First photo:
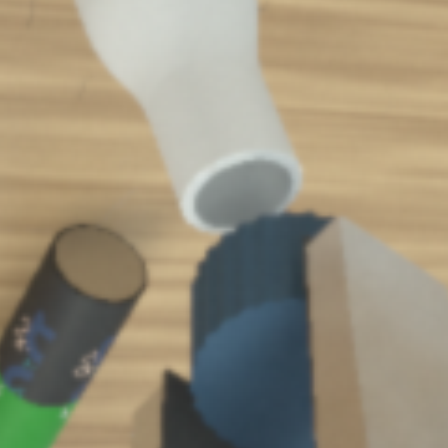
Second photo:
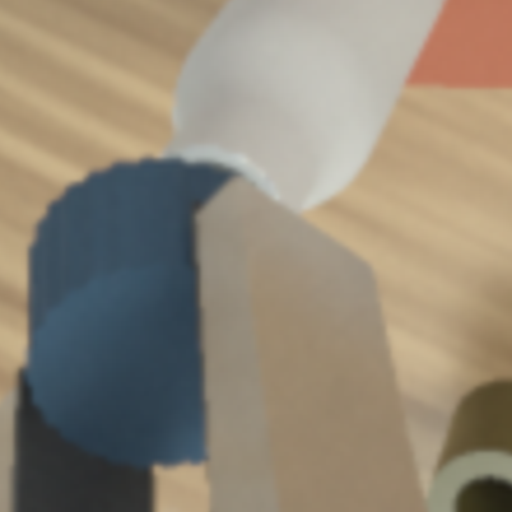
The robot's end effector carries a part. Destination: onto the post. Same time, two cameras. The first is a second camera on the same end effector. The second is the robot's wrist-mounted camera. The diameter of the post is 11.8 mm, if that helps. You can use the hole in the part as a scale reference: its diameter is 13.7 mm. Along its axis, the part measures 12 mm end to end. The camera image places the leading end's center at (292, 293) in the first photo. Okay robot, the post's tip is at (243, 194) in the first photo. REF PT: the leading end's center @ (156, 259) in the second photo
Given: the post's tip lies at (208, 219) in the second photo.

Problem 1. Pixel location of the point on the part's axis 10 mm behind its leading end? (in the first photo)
(297, 365)

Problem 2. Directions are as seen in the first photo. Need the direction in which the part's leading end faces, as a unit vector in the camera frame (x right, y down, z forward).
[0.00, -0.60, 0.80]

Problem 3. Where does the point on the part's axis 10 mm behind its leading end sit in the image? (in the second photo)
(160, 349)

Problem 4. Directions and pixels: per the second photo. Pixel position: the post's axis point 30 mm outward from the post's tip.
(105, 388)

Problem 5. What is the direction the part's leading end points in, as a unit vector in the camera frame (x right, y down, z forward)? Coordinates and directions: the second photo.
[0.00, -0.60, 0.80]

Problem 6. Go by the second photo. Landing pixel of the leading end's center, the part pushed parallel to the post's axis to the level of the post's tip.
(192, 202)

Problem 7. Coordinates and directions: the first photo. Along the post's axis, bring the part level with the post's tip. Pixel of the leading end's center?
(256, 199)

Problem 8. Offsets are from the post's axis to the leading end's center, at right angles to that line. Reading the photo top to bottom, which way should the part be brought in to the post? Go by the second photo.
Toward the bottom

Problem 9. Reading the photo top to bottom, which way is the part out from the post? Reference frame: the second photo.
Toward the top

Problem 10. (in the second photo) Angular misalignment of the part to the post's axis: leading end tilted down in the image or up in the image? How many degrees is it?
15 degrees up

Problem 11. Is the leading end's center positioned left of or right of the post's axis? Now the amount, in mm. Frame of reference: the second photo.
1.3 mm left

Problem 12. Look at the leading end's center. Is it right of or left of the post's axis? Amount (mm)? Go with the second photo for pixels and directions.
1.3 mm left

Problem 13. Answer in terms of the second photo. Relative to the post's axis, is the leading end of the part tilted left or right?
Left

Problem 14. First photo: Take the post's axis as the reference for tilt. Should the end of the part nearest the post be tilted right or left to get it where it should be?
left

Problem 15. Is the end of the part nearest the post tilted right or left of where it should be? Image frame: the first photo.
right

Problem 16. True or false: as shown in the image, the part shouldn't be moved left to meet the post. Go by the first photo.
False

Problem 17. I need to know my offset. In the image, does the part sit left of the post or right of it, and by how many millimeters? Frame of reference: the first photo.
Right of it, 1.0 mm

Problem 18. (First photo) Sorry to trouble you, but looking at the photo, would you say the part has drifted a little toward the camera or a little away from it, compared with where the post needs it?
away

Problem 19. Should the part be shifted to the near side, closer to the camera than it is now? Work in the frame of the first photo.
Yes
